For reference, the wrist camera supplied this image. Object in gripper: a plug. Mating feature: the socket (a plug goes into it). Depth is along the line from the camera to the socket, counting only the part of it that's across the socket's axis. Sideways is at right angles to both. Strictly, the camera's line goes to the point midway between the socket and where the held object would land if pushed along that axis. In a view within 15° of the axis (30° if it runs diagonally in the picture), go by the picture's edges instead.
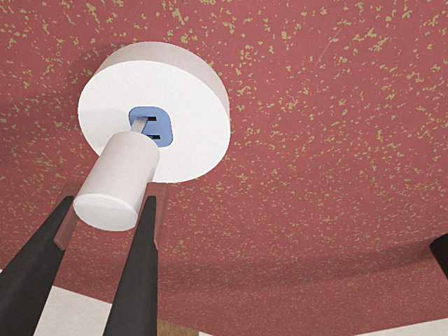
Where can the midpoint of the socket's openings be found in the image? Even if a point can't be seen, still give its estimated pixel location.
(151, 128)
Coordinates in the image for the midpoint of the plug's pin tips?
(145, 127)
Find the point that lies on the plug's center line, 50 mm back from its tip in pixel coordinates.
(113, 197)
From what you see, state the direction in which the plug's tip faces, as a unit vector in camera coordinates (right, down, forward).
[0.06, -0.70, 0.71]
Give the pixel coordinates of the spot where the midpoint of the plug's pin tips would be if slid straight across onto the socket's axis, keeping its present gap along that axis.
(150, 130)
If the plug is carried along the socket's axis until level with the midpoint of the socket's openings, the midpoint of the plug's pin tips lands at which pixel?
(146, 125)
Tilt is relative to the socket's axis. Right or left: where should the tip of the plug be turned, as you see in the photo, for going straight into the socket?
left
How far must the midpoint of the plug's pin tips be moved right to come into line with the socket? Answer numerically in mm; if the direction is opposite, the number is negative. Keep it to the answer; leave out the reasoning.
3.3
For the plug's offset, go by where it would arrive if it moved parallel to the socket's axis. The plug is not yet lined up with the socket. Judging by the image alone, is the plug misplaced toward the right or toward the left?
Toward the left
